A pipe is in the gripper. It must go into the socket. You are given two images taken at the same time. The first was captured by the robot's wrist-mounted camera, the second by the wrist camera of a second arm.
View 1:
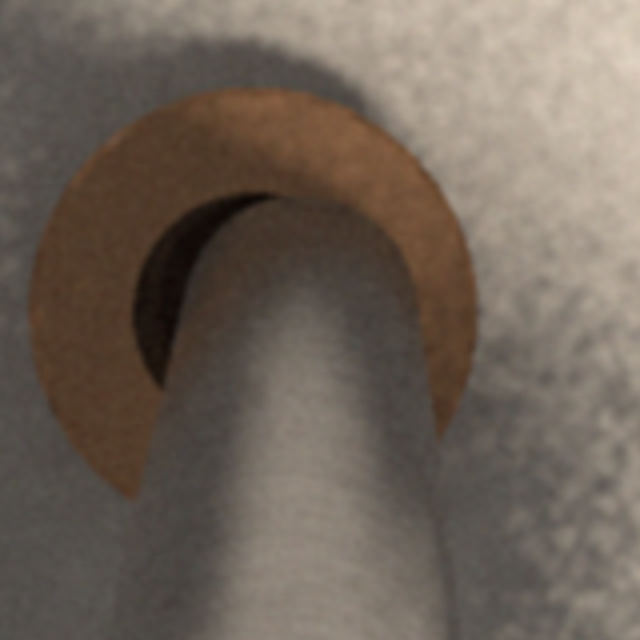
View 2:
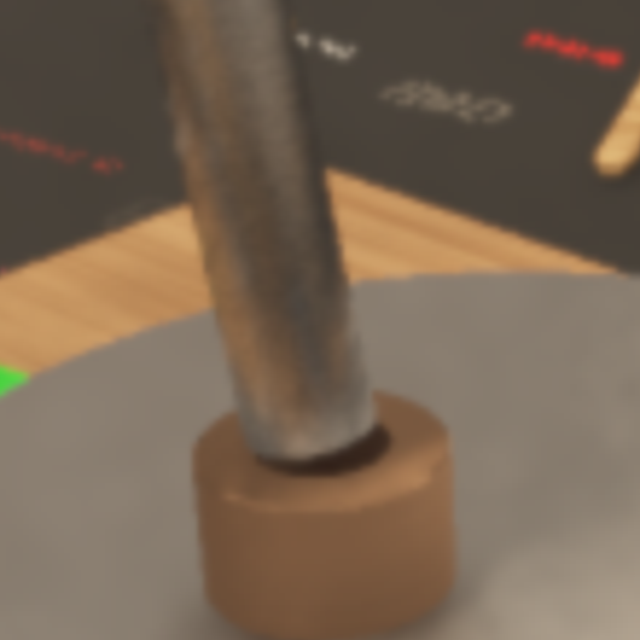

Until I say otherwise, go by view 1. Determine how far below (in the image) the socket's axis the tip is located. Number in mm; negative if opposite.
-0.2
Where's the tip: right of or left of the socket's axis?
Right
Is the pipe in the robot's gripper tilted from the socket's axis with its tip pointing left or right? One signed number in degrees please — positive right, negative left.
0
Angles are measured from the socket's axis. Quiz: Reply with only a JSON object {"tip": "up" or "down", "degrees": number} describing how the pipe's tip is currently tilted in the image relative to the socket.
{"tip": "up", "degrees": 8}
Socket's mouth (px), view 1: (253, 314)
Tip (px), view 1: (301, 312)
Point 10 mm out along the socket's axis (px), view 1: (249, 320)
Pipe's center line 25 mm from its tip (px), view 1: (296, 416)
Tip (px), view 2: (310, 426)
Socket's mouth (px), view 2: (322, 444)
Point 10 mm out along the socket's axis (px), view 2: (314, 337)
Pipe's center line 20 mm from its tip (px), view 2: (261, 202)
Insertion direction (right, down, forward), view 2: [-0.01, 0.89, 0.46]
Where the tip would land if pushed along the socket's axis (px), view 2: (312, 457)
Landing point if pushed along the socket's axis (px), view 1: (302, 310)
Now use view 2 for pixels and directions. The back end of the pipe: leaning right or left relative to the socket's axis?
Left
